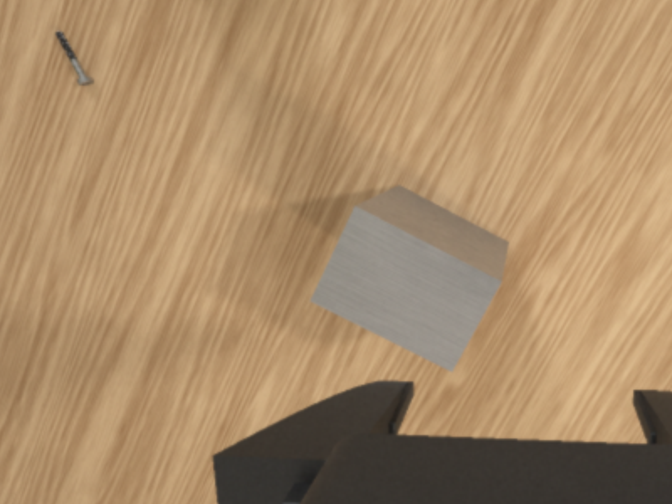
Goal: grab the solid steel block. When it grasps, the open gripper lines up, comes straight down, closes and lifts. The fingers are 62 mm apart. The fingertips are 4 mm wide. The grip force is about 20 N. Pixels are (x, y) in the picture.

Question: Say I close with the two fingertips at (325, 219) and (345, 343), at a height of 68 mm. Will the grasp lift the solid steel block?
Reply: No.
